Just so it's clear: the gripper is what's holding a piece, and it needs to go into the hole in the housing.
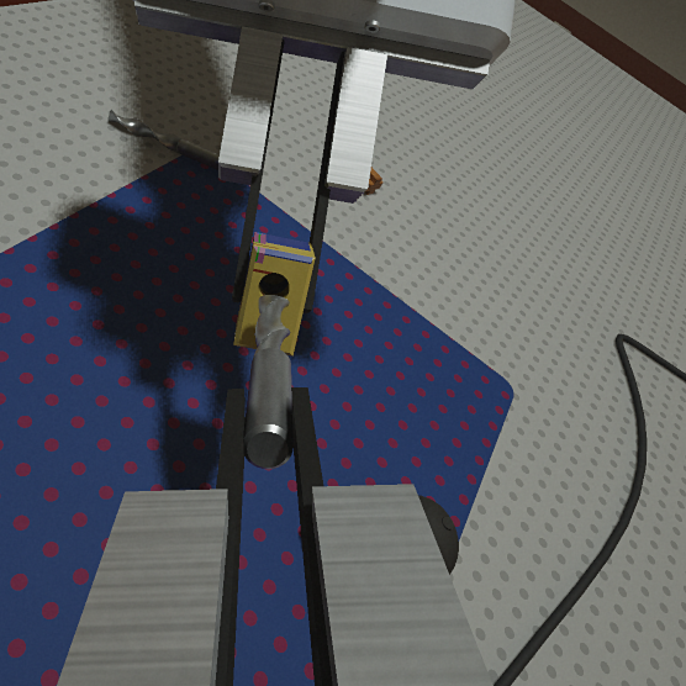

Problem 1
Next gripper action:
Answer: Shift the piece 2.4 mm nearer to the camera. Then slide it straight in.
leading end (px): [274, 301]
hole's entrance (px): [274, 287]
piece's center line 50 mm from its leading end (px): [270, 378]
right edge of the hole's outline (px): [289, 287]
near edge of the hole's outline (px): [273, 272]
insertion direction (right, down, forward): [-0.02, -0.28, 0.96]
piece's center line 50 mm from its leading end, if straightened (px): [276, 372]
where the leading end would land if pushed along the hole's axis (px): [273, 295]
